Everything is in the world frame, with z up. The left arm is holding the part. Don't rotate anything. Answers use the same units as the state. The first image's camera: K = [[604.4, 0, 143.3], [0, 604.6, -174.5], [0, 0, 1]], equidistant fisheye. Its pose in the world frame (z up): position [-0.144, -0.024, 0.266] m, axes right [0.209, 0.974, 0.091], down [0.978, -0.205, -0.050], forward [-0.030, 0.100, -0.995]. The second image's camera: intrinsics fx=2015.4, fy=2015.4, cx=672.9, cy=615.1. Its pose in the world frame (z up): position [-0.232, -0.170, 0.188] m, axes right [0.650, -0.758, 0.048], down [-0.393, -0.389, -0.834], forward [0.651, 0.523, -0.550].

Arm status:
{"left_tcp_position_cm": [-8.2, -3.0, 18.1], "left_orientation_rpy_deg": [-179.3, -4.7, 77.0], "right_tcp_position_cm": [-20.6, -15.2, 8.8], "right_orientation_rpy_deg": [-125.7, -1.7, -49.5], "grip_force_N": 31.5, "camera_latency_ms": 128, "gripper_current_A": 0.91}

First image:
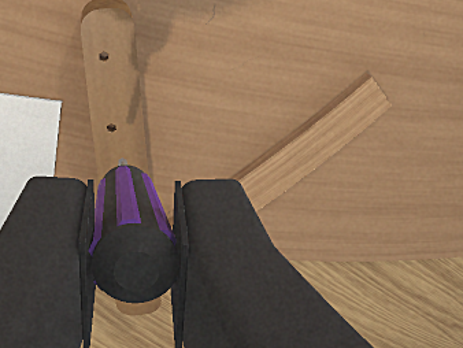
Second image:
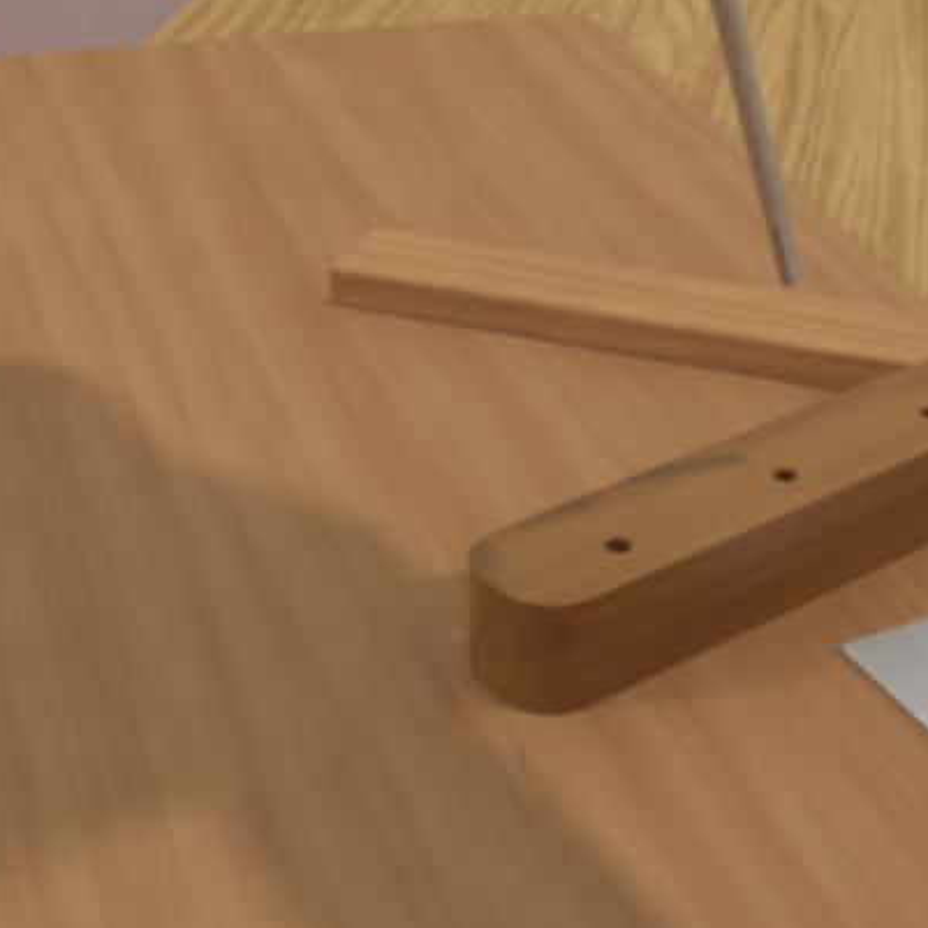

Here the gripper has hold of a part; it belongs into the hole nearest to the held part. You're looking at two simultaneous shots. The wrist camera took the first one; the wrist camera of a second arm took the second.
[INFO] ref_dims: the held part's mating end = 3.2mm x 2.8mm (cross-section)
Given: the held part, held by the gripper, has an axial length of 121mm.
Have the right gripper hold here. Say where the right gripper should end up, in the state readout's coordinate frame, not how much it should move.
[-20.6, -15.2, 8.8]
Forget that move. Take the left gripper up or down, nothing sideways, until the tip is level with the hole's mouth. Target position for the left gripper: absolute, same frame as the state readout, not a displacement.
[-8.2, -3.0, 15.5]
